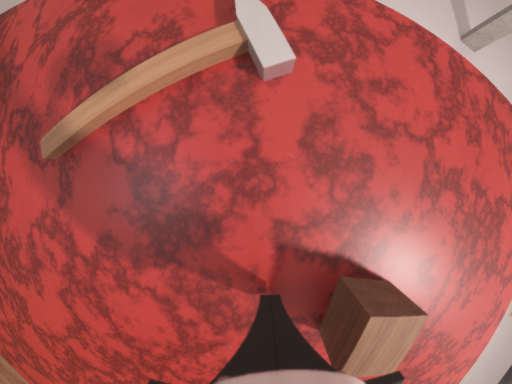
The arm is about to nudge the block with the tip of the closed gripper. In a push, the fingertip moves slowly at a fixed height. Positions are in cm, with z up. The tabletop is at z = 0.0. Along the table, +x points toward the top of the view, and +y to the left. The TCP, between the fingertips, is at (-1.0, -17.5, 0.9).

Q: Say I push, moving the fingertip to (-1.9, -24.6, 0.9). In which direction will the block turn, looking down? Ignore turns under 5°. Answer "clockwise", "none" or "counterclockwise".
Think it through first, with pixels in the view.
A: The push goes from (269, 300) to (366, 301).
In the view, it goes mostly right.
The center of mass is at (368, 326). Projected to the push's height, it's at (359, 313).
The push's line passes above the center of mass.
Pushing right, above the center of mass, turns it clockwise.
Answer: clockwise

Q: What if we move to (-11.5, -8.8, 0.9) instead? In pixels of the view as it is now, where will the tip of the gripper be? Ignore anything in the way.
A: (172, 381)

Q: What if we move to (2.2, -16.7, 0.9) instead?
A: (258, 255)

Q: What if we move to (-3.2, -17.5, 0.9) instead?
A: (269, 324)
